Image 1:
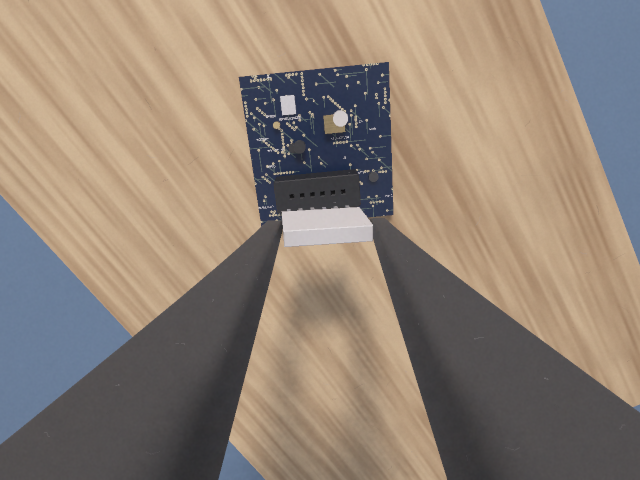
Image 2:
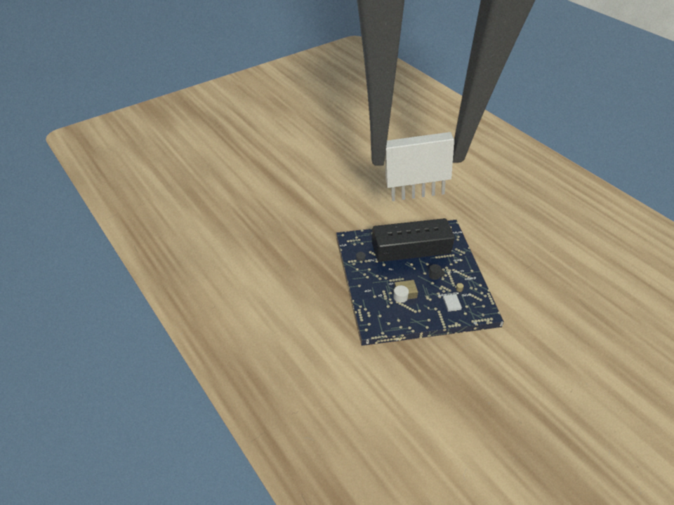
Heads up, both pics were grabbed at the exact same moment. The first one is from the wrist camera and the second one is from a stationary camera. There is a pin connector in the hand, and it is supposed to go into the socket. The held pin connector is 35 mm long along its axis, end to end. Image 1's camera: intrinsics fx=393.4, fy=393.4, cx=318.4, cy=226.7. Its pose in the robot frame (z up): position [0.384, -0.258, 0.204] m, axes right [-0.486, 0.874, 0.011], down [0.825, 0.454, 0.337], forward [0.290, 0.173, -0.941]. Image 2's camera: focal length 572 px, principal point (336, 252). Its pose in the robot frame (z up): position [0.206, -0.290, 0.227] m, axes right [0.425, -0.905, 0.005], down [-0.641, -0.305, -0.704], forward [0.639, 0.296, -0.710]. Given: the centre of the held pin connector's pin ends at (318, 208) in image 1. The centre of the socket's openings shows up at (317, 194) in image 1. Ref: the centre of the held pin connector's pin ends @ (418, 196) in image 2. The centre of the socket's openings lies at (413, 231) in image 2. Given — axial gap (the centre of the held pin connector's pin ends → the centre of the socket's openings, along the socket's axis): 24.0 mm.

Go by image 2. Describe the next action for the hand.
Tilt the pin connector's rear end 5.2° right and 2.5° away from the camera, pivoting on its leading end. Turn it 3.8° counterclockwise, as seen from its rear end. Then slide it straight in.
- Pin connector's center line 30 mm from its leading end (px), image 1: (327, 231)
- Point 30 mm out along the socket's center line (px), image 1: (318, 212)
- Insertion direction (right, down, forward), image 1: [-0.01, -0.34, 0.94]
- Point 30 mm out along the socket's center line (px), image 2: (419, 187)
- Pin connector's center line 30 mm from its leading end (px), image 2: (418, 148)
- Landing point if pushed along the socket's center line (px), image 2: (413, 231)
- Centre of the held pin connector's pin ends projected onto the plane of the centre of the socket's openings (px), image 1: (317, 194)
